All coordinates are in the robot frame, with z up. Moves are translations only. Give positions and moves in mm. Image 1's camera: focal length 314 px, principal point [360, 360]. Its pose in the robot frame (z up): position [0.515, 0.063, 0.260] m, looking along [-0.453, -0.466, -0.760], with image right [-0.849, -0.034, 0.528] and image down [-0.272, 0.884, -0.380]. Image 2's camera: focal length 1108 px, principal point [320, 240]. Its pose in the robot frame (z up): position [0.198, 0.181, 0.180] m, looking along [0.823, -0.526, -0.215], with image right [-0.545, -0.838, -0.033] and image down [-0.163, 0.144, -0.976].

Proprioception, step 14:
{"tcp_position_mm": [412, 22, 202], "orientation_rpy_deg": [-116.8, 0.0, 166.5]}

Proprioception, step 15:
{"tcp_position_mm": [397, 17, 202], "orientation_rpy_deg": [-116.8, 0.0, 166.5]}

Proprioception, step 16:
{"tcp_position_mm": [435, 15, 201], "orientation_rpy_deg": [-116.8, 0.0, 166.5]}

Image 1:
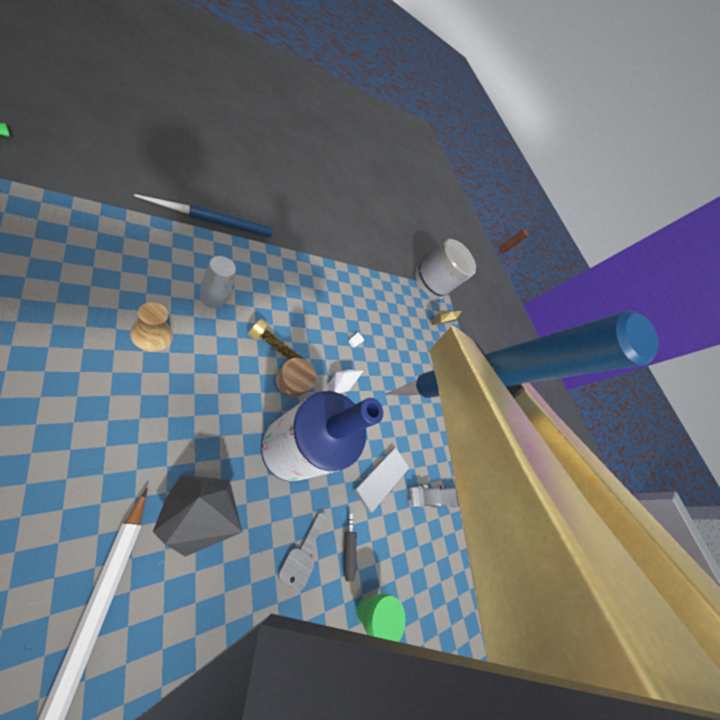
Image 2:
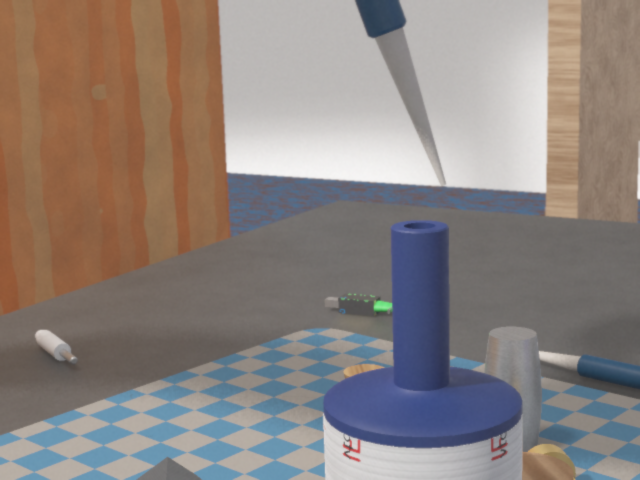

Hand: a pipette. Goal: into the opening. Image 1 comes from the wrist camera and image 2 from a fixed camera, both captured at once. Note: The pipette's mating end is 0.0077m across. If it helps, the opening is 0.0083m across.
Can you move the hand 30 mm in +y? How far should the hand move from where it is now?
[0, 30, 0]
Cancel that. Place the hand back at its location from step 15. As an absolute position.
[397, 17, 202]
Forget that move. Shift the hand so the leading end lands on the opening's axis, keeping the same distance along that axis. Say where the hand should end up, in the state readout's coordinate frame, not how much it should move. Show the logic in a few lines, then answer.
Now at [435, 15, 201]
Move by [2, 7, 0]
x: 435 + 2 = 437
y: 15 + 7 = 22
z: 201 + 0 = 201
So: [437, 22, 201]
